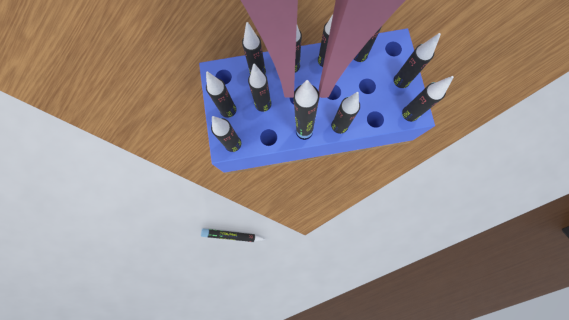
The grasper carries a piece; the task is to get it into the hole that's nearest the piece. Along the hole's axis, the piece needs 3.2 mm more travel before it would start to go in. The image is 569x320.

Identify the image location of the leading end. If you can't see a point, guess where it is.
(304,130)
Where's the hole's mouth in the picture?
(304,131)
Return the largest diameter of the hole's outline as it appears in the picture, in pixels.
17
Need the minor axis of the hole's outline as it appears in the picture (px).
16
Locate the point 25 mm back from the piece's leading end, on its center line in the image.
(305,122)
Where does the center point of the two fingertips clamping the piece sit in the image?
(306,93)
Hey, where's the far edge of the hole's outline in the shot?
(305,123)
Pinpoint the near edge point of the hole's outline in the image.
(303,139)
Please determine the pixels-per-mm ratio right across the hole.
1.4
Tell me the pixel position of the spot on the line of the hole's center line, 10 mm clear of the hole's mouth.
(305,127)
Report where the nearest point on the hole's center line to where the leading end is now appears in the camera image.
(304,130)
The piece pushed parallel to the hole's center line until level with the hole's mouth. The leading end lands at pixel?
(304,131)
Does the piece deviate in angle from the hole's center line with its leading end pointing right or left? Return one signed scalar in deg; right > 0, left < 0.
1.3
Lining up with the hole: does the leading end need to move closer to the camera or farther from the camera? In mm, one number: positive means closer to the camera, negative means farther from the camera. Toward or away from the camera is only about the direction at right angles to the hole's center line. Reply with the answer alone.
0.0
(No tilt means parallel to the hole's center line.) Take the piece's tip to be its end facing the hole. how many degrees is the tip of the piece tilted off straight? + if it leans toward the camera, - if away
-5.8°
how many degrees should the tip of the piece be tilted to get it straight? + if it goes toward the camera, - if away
+5.8°
